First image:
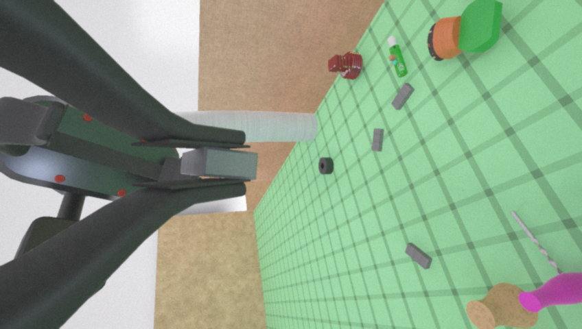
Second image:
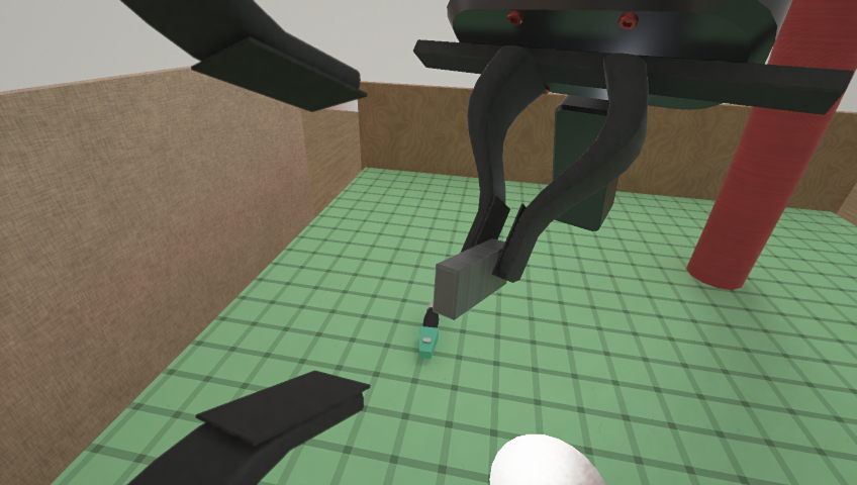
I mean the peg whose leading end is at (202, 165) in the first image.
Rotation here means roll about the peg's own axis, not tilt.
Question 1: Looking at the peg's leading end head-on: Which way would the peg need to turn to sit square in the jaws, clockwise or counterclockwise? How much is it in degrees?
6 deg clockwise
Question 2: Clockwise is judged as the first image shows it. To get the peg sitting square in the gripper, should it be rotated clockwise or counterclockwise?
Counterclockwise
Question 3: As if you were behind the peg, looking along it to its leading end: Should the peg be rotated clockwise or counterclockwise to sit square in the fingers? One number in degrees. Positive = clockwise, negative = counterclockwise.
-6
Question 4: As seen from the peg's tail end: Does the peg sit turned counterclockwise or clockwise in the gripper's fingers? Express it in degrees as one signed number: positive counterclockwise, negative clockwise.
-6
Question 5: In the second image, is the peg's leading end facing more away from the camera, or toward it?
Toward
